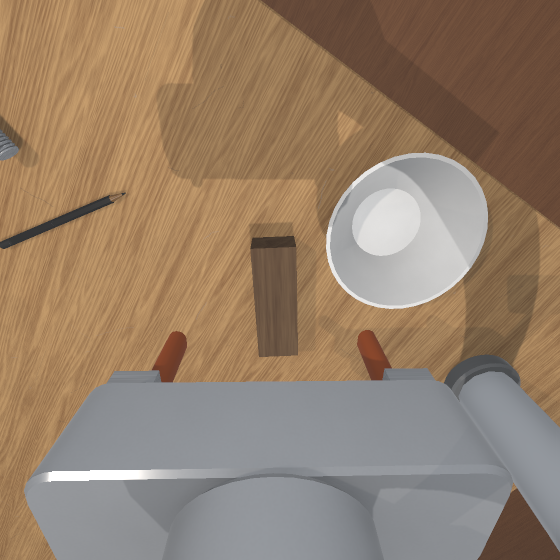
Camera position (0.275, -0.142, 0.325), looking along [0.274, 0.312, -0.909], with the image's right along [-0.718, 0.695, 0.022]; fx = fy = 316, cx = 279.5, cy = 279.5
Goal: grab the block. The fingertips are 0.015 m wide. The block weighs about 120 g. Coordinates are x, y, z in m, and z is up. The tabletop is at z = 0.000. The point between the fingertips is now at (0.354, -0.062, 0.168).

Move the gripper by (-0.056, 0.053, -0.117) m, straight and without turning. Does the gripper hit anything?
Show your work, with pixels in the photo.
Path of the gripper's tip: (272, 340) to (354, 265)
Height above the table: 0.168 m to 0.051 m
Nothing is in the way.
Answer: No
